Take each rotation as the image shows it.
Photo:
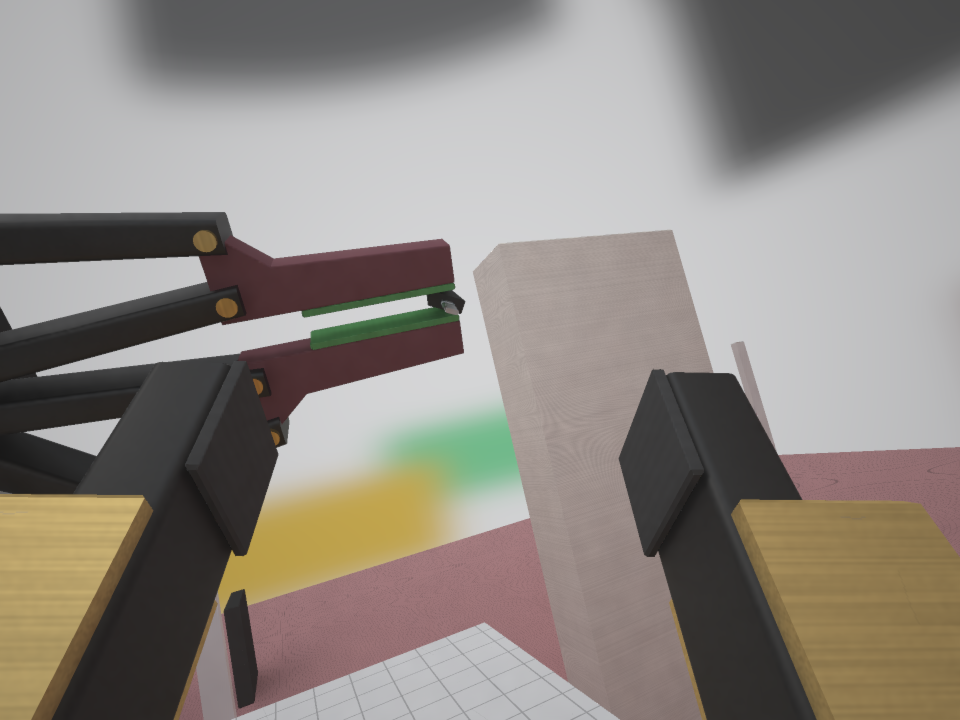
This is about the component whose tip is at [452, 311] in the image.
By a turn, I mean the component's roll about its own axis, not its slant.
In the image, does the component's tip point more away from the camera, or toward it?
toward

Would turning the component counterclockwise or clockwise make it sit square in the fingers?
counterclockwise
